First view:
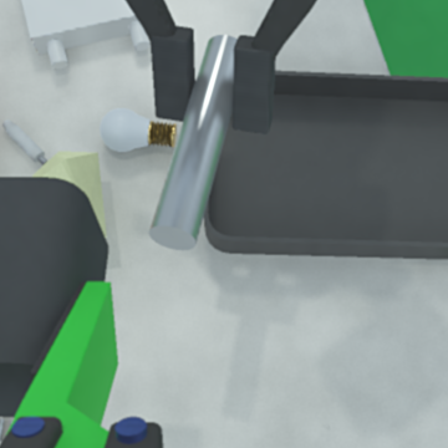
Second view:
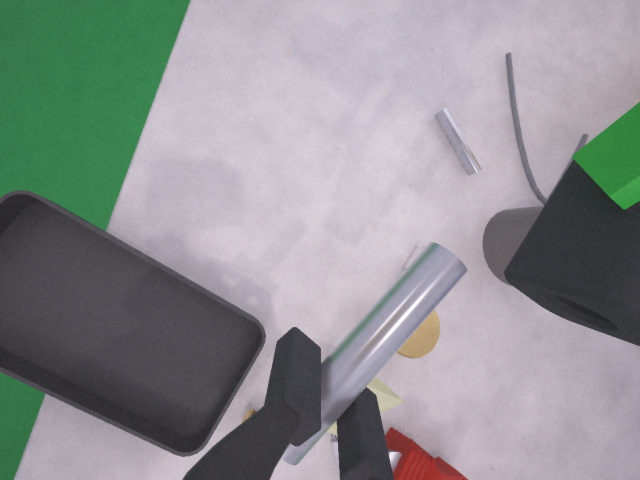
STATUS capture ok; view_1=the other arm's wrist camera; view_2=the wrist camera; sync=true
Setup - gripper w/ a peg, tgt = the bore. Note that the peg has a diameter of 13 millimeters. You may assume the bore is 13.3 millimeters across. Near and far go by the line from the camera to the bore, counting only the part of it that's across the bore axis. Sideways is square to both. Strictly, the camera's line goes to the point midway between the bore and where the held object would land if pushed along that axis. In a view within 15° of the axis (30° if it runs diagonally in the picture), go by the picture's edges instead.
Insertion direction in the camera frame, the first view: [0.00, 0.87, -0.49]
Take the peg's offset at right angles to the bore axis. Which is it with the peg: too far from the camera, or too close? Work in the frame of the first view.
Too far from the camera, 10.2 mm.
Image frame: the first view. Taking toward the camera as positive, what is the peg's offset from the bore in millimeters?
-10.2 mm
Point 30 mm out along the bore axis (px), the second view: (516, 413)
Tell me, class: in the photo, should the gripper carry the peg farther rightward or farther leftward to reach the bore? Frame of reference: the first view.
It should carry it farther leftward.
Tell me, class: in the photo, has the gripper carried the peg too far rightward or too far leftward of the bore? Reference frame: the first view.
It has carried it too far rightward.
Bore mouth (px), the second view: (578, 311)
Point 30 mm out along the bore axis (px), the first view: (63, 120)
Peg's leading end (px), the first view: (172, 238)
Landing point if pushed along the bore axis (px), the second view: (455, 244)
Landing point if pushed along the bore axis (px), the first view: (171, 252)
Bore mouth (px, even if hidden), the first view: (45, 218)
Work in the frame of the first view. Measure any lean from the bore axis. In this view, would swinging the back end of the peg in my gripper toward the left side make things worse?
No
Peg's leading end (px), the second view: (447, 257)
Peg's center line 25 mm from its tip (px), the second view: (388, 323)
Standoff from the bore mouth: 4.3 mm
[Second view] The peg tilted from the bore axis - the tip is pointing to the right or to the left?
Right
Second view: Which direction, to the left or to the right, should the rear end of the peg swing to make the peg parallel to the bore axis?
Right
